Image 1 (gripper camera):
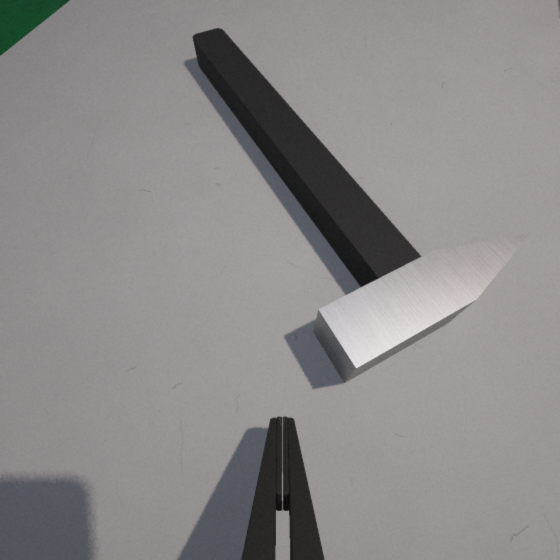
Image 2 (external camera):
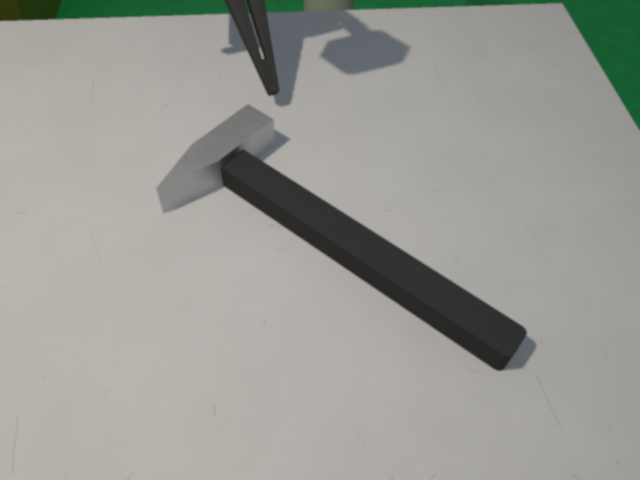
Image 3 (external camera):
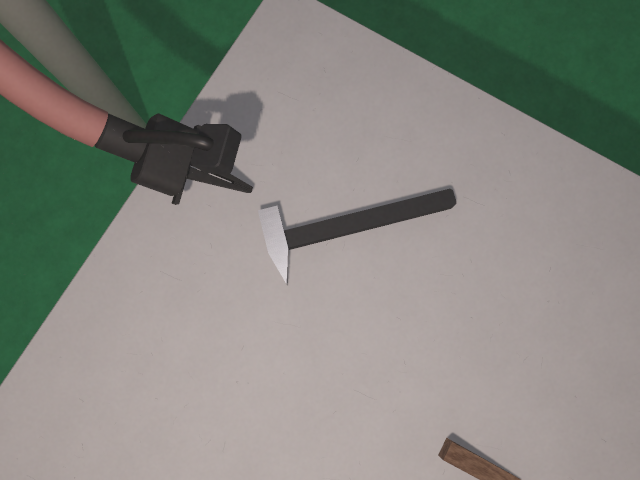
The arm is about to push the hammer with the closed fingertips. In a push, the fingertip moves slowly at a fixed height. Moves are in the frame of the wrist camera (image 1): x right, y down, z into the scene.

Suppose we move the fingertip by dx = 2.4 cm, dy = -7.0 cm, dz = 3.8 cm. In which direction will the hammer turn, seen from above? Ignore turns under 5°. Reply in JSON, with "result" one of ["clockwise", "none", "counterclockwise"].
{"result": "clockwise"}

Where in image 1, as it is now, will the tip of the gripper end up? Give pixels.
(332, 240)

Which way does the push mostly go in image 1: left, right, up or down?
up

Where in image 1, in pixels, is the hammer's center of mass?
(388, 275)

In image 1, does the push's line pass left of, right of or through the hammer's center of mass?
Left of it
